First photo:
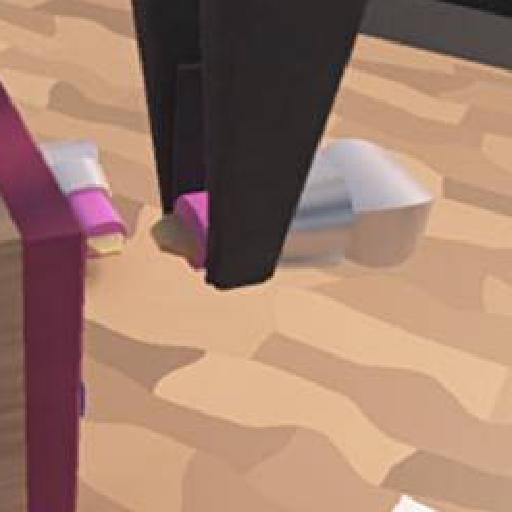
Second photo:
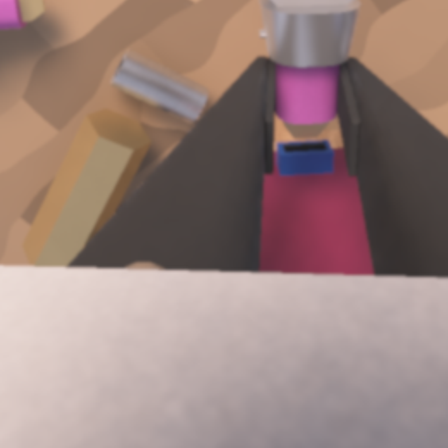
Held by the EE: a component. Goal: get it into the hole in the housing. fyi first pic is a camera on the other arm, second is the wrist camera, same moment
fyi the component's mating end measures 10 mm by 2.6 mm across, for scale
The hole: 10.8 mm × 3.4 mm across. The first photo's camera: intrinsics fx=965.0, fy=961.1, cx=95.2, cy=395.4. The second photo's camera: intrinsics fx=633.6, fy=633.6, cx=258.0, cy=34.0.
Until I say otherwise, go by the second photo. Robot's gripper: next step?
Shift the component 24.3 mm farther from the camera. Then push it straight in.
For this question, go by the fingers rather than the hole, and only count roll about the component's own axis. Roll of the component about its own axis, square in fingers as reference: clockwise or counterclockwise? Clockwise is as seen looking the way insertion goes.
Counterclockwise
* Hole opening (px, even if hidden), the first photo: (72, 375)
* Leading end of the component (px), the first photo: (155, 239)
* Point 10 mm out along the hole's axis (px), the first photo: (124, 364)
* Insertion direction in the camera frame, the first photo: [-0.95, 0.20, -0.26]
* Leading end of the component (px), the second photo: (305, 137)
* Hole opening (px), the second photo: (304, 147)
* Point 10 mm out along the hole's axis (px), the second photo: (305, 113)
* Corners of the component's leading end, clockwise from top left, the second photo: (293, 136), (315, 135), (317, 138), (294, 139)
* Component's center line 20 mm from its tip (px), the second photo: (307, 54)
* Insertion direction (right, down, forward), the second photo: [0.00, 0.95, 0.33]
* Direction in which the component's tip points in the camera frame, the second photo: [0.00, 0.94, 0.33]
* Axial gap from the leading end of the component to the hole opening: 16.1 mm
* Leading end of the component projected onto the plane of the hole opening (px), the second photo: (303, 198)
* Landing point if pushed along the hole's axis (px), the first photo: (66, 255)
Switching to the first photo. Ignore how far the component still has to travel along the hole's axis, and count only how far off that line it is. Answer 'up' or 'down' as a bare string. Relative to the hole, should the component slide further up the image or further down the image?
down
